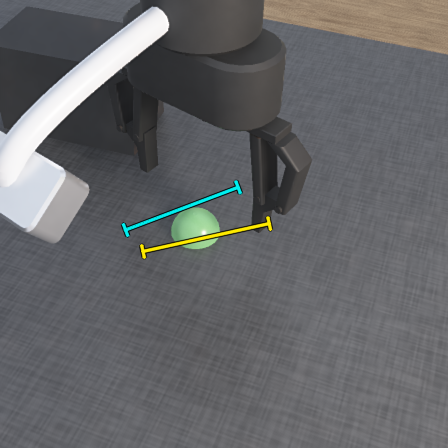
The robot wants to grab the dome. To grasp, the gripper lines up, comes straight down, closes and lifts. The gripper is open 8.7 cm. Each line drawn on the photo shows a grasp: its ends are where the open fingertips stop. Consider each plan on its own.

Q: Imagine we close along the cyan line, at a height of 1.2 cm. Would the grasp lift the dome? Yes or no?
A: No

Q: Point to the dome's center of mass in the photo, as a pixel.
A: (195, 225)

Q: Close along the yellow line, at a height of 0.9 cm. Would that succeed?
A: No
